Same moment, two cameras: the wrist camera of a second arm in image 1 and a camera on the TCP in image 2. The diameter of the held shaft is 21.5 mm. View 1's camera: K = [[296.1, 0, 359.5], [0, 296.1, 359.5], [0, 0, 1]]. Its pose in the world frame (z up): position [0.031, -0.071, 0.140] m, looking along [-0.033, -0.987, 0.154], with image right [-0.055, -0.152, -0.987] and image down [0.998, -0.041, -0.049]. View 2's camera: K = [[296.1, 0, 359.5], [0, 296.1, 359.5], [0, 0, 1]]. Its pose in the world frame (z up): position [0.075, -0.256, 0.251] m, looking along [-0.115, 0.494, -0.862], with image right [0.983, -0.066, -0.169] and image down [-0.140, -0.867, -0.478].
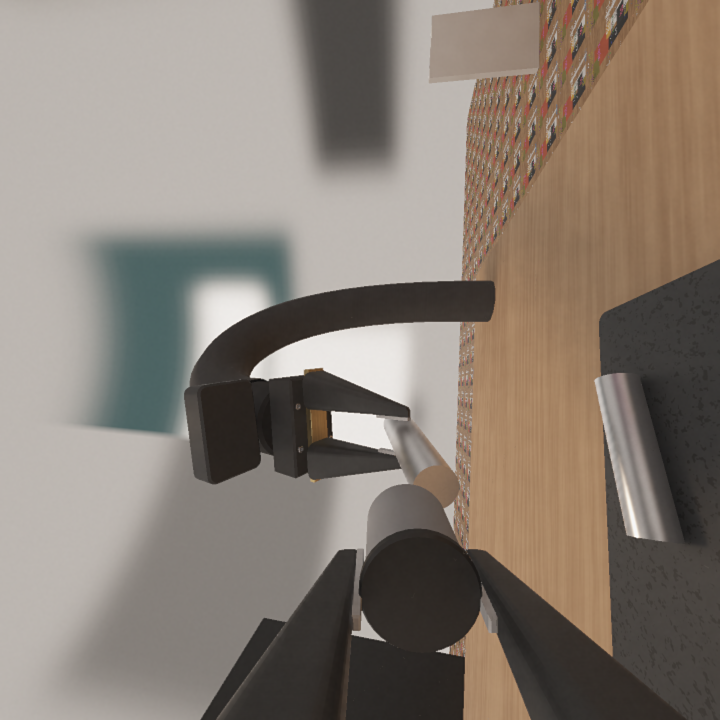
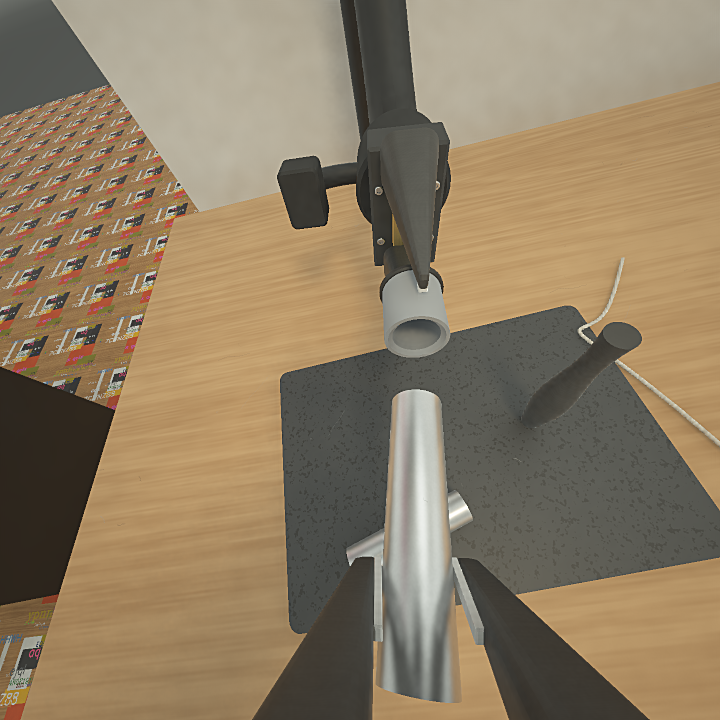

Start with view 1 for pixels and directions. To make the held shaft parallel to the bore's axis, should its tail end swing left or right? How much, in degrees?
5° right

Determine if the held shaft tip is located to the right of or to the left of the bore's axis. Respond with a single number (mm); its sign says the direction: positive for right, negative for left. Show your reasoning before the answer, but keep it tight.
Tip at (436,488), bore at (406,522)
Gap along the axis ≈ 24.3 mm
Pushed straight in, it lands at (449,518)
Its miss has a component of 42.5 px right
Scale that way ≈ 2.72 px/mm
Offset = 42.5 / 2.72 = 15.6 mm
Final answer: 15.6

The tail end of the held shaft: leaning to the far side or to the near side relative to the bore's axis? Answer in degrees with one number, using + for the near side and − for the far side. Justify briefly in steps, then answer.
Tip at (436,488)
50 mm back along its center line: (409,443)
If it were straight, that would be at (419,450)
The difference has a component of 10.0 px to the near side
At about 1.62 px/mm, that's 10.0 / 1.62 = 6.2 mm
Its tail end leans asin(6.2 / 50) = 7° that way, so its tip points to the far side
Final answer: 7
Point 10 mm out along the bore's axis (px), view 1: (403,508)
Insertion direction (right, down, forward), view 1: [-0.05, 0.03, -1.00]
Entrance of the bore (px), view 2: (416,338)
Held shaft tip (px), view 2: (416,403)
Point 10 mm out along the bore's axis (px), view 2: (419,356)
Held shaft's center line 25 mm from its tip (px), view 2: (416,457)
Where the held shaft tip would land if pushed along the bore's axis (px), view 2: (411,359)

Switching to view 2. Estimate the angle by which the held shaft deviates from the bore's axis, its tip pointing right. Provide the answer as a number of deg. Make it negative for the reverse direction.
5

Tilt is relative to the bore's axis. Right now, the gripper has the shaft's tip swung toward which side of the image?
Right
